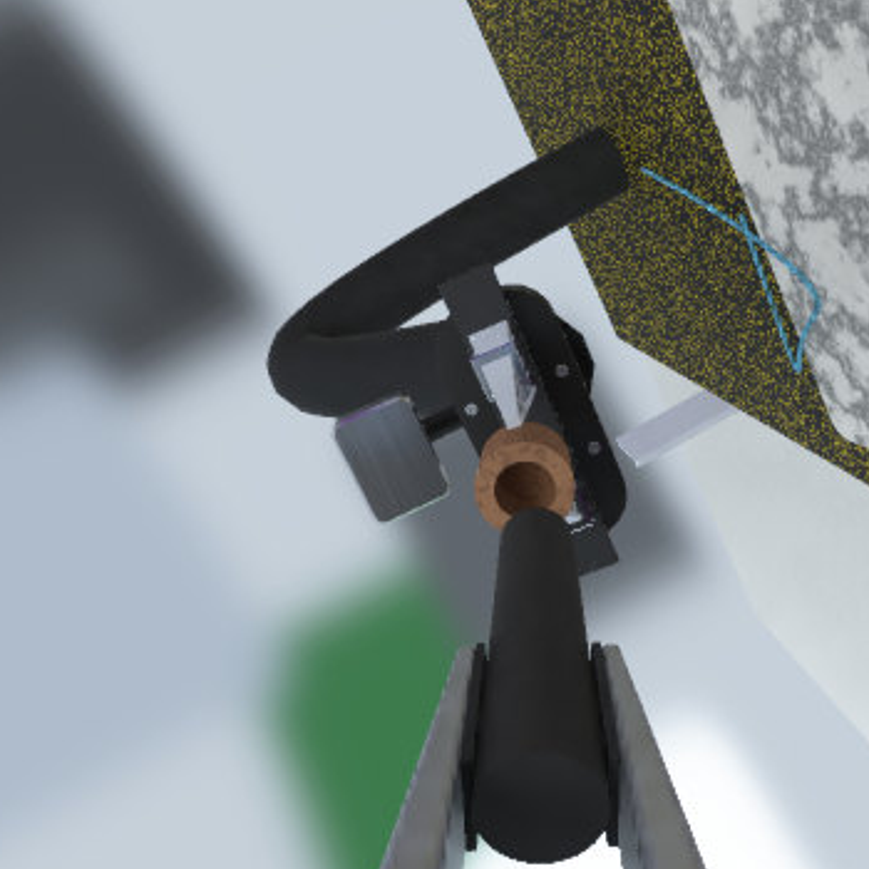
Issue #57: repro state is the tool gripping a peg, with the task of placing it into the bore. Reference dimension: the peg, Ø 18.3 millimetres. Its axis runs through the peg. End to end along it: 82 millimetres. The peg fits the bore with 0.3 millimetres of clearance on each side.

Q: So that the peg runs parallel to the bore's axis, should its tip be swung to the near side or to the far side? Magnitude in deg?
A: 0°
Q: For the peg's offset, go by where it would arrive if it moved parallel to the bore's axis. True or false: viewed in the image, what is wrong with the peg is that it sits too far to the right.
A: True
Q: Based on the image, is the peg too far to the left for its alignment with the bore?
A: No
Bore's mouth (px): (524, 490)
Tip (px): (536, 541)
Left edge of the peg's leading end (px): (500, 540)
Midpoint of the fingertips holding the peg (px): (539, 680)
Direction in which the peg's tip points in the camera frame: [-0.01, -0.29, 0.96]
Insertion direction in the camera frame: [-0.01, -0.29, 0.96]
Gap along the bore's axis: 36.0 mm
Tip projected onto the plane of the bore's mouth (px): (536, 489)
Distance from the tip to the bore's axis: 3.4 mm
